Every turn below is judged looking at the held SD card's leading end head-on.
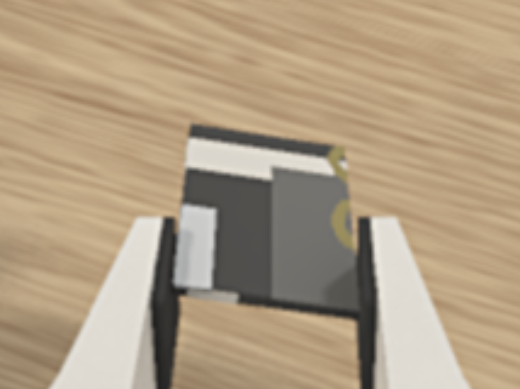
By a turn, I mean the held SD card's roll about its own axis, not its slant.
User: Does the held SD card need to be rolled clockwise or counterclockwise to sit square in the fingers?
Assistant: clockwise
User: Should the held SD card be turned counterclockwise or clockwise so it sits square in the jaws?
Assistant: clockwise
